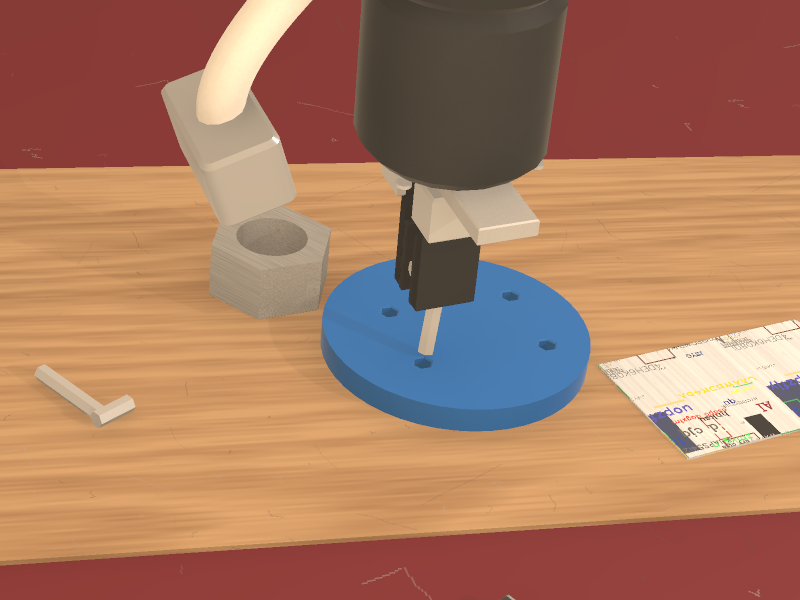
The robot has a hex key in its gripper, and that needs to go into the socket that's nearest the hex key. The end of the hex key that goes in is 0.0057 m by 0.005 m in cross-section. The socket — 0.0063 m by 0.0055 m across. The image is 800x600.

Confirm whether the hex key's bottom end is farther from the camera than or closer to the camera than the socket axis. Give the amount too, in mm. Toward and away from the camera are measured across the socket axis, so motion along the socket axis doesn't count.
Farther, 3 mm
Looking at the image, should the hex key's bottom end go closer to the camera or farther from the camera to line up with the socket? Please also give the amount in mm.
Closer, 3 mm
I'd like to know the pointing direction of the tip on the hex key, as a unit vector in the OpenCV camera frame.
[-0.17, 0.89, 0.42]
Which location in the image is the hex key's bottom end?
[425, 352]
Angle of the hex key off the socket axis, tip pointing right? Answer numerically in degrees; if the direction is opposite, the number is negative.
-3
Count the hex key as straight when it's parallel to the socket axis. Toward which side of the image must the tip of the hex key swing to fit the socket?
Right
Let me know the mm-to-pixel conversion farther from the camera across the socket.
1.7
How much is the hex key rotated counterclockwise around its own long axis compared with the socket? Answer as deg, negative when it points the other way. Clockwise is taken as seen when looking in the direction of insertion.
0
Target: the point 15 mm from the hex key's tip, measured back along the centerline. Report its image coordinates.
[433, 311]
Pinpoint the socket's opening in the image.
[422, 362]
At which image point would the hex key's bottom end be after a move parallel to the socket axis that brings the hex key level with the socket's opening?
[424, 357]
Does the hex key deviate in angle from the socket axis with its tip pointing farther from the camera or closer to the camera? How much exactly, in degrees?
Closer, 9°
